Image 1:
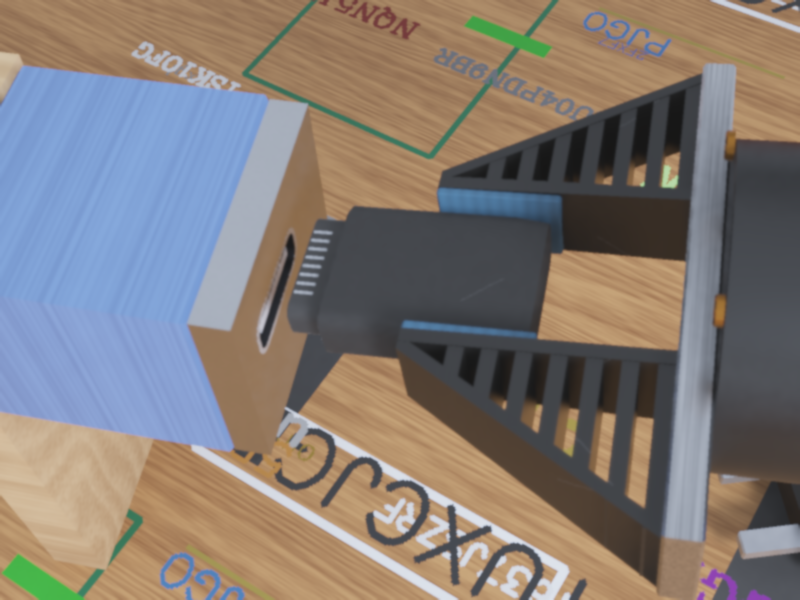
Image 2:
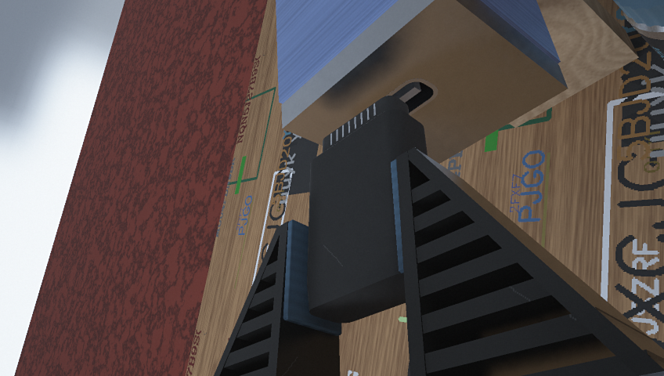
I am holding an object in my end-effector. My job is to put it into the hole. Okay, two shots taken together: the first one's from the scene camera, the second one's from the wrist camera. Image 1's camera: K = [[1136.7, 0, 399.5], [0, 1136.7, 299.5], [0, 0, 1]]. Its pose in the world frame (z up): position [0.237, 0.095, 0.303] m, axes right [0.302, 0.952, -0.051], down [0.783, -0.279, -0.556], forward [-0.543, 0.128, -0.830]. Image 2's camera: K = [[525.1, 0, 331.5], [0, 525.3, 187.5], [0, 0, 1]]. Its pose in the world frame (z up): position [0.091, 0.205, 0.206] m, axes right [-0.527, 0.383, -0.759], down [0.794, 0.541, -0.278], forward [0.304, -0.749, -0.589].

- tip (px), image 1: (306, 274)
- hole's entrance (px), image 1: (277, 289)
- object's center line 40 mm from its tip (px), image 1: (518, 292)
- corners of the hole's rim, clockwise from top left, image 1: (291, 227), (296, 252), (264, 354), (257, 330)
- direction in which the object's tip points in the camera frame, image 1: [-0.97, -0.09, 0.24]
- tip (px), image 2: (363, 125)
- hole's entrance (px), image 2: (390, 111)
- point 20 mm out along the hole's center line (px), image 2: (401, 179)
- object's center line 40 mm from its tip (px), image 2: (370, 281)
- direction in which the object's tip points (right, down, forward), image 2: [0.00, -0.83, 0.56]
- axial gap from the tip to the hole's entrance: 7.2 mm
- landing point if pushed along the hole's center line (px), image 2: (360, 101)
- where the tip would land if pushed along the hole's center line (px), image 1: (269, 268)
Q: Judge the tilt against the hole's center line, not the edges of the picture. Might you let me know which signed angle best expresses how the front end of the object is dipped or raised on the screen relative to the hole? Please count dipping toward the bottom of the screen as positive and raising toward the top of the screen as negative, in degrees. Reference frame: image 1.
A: +3°
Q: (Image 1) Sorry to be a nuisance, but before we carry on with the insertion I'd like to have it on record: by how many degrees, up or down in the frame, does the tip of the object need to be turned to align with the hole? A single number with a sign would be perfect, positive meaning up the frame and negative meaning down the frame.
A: +3°
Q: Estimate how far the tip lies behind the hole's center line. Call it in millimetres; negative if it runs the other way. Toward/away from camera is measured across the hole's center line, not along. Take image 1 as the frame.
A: -8.3
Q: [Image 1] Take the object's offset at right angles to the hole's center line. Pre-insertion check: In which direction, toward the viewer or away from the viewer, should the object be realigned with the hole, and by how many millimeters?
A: Away from the viewer, 8.3 mm
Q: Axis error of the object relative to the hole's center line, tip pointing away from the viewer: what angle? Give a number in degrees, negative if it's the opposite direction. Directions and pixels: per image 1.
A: 5
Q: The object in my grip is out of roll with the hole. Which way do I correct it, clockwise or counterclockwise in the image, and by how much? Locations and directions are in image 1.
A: Counterclockwise, by 3°.
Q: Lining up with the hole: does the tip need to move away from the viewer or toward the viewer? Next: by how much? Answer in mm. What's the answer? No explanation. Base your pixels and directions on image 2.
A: away, 6.0 mm
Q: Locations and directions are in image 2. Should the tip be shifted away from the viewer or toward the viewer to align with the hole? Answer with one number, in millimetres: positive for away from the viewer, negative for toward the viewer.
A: 6.0
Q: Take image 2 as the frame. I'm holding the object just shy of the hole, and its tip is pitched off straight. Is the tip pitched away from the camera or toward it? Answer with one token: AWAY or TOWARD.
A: AWAY
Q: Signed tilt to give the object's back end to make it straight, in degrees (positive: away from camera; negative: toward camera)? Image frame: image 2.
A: +4°
